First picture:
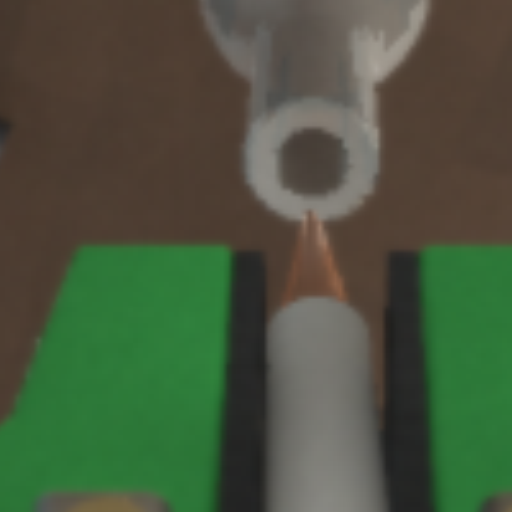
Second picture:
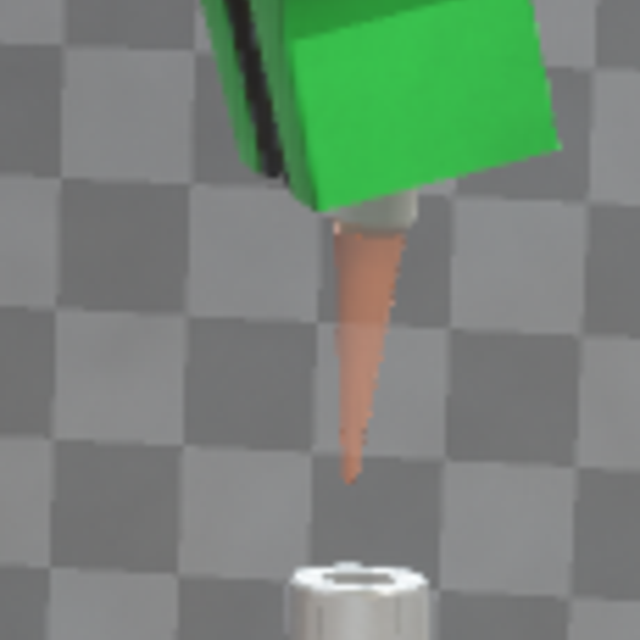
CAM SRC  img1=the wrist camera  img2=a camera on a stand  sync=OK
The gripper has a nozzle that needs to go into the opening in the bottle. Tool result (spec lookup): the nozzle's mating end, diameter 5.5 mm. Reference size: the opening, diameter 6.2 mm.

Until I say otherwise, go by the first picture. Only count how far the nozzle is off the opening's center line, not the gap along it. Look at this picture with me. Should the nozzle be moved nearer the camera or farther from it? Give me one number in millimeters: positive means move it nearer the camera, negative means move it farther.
+1.1 mm
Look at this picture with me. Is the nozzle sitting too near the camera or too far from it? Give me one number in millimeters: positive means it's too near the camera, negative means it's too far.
-1.1 mm
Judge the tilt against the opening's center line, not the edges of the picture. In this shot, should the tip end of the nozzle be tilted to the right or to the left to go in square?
It should be tilted to the right.
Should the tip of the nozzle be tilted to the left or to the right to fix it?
The tip should be tilted to the right.
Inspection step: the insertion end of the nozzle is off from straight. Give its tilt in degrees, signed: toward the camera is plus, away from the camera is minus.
-2°
